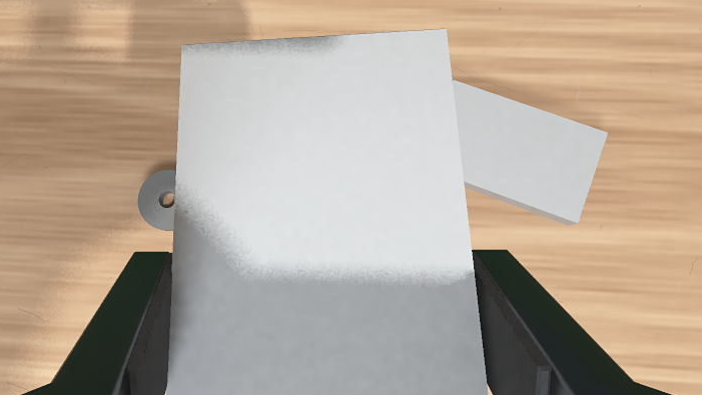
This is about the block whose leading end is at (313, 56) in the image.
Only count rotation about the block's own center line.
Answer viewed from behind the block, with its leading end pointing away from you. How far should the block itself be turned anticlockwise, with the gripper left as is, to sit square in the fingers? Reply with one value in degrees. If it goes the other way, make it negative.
-5

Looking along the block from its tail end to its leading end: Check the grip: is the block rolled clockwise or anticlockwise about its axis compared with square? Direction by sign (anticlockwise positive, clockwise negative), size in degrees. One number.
5

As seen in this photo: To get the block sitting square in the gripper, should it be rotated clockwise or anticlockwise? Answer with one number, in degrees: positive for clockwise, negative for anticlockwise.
5
